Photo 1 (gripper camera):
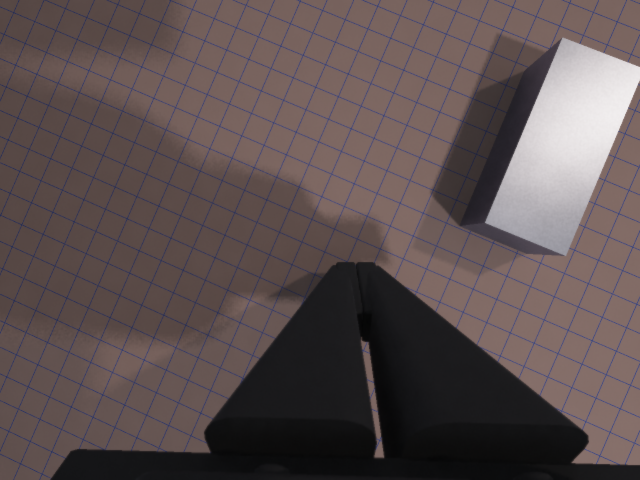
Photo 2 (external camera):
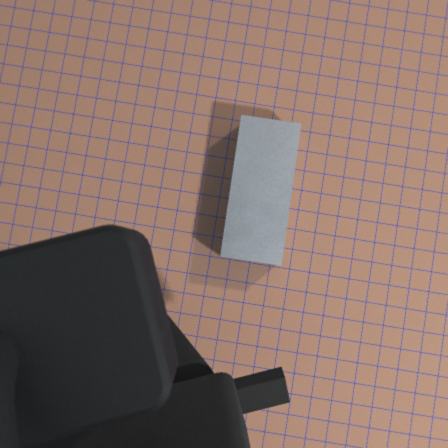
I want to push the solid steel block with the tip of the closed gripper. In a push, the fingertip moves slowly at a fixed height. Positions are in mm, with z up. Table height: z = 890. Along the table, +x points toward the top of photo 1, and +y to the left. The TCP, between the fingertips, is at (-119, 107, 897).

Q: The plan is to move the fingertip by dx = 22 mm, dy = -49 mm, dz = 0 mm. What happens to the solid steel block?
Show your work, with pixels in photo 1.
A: The push goes from (354, 275) to (496, 212).
In photo 1, it goes mostly right.
The center of mass is at (543, 154). Projected to the push's height, it's at (539, 156).
The push's line passes below the center of mass.
Pushing right, below the center of mass, turns it counterclockwise.
Answer: It slides, and turns counterclockwise by about 10° (seen from above).
